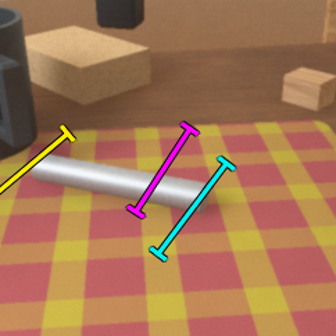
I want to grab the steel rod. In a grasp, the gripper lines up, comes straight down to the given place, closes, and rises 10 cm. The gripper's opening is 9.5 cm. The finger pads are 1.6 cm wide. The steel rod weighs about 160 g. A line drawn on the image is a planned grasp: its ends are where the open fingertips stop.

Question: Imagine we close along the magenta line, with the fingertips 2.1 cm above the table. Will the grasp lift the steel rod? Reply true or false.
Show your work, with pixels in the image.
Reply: Open fingertips: [135, 211] and [189, 128]
Way in: clear.
Between the pads: nothing. They close 0.5 cm short of it.
Answer: false
